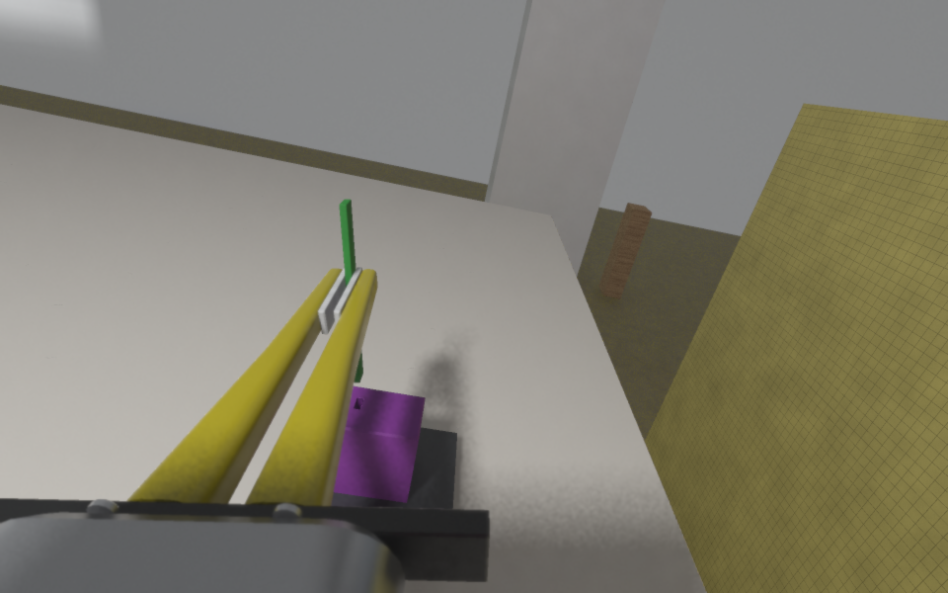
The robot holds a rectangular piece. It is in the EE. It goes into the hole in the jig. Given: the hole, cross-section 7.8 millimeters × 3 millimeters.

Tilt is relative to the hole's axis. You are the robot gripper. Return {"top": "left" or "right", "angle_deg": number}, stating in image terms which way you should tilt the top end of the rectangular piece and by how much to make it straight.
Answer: {"top": "right", "angle_deg": 8}
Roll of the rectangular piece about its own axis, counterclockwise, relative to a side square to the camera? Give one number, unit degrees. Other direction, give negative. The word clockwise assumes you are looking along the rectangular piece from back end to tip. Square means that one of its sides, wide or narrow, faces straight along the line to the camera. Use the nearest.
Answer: -15
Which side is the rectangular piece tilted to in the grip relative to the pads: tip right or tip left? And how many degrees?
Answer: left, 2 degrees
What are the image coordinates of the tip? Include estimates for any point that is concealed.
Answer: (358, 378)
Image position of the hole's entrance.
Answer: (358, 403)
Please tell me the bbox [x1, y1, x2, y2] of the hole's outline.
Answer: [353, 397, 363, 409]
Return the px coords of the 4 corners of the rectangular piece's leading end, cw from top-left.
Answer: (357, 372), (363, 373), (359, 383), (353, 383)
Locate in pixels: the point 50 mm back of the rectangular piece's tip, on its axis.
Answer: (350, 276)
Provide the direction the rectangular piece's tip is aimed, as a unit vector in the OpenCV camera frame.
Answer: [-0.05, 0.89, 0.45]
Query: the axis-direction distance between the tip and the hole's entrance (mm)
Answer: 14 mm
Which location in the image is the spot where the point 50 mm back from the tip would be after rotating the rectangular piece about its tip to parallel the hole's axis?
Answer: (369, 278)
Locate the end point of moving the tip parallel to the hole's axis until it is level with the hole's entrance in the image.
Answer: (356, 402)
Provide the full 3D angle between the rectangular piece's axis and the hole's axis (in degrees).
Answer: 8 degrees
